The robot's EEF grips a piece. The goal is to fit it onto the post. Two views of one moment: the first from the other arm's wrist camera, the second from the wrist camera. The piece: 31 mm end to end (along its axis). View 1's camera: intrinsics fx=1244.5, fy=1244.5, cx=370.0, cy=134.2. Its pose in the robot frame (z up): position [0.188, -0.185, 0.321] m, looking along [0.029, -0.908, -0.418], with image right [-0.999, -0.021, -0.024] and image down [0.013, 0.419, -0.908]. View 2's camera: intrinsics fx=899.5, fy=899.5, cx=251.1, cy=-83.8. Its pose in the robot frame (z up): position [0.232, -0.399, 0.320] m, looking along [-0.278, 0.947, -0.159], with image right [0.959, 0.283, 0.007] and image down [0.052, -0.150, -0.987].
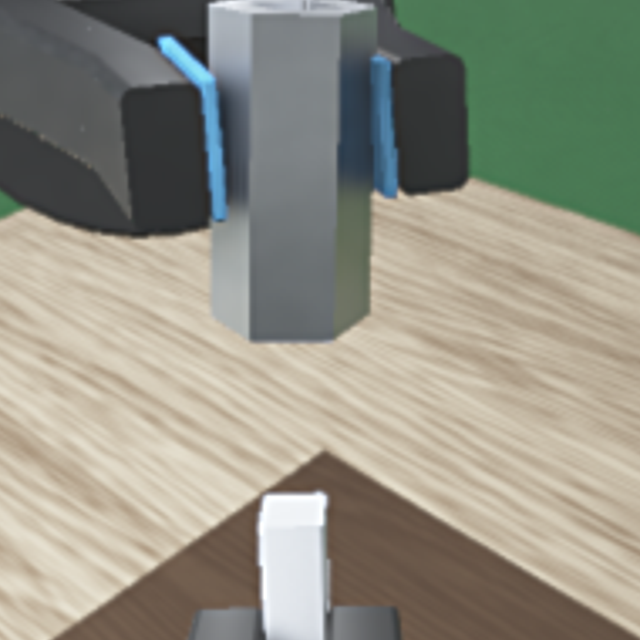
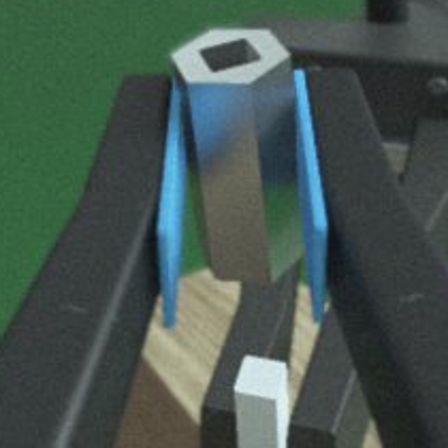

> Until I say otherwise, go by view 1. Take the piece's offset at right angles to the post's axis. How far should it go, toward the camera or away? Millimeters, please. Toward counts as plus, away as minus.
-1.9 mm
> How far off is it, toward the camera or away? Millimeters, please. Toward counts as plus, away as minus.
+1.9 mm
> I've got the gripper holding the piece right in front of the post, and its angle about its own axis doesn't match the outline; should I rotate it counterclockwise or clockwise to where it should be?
Rotate it 35° clockwise.
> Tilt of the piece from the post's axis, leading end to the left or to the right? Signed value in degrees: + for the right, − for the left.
-3
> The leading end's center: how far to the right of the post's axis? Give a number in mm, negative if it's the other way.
+0.6
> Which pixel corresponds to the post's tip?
[293, 510]
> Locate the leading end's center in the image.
[290, 317]
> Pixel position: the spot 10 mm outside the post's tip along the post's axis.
[289, 419]
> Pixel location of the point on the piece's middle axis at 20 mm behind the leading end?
[292, 116]
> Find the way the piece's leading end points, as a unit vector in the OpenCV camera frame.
[-0.03, 0.98, 0.22]
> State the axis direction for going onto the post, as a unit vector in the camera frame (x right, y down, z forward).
[0.03, 0.98, 0.22]
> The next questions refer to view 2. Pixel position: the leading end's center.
[252, 248]
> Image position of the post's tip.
[260, 377]
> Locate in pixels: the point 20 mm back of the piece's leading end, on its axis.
[237, 125]
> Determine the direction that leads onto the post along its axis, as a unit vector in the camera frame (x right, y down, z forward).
[0.04, 0.93, 0.36]
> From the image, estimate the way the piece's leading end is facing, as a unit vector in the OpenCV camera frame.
[0.10, 0.93, 0.34]
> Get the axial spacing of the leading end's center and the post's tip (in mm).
21.6
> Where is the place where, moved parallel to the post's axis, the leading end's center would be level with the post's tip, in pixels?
[258, 365]
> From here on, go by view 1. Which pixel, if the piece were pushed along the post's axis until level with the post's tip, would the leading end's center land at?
[299, 519]
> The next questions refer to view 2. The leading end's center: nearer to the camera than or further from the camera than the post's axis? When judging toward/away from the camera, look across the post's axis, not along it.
further
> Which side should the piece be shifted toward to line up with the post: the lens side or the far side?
the lens side
